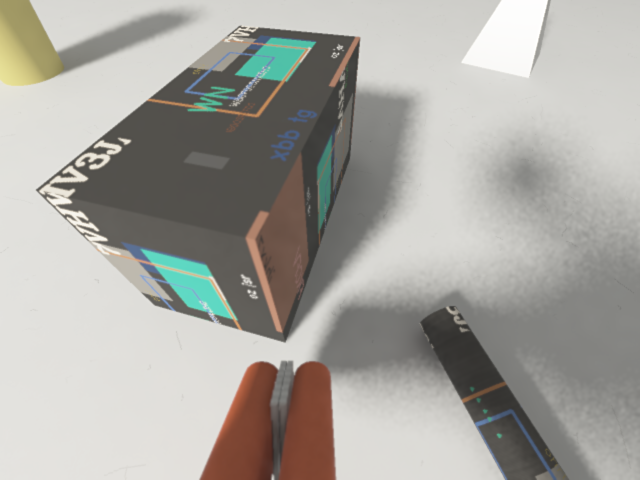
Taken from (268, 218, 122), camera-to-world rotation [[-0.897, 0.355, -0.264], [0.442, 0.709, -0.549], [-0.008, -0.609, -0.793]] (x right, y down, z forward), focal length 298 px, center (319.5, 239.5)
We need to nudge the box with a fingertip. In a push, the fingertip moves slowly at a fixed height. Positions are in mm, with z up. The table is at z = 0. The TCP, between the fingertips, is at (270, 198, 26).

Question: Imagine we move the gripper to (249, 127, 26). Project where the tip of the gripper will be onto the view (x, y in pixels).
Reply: (269, 212)

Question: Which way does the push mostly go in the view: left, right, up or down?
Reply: up

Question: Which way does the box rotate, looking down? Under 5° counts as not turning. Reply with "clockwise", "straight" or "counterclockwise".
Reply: straight

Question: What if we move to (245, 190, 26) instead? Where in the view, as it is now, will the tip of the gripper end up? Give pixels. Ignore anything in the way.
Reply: (347, 333)

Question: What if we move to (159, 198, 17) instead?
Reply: (539, 267)

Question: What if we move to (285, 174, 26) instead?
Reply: (214, 345)
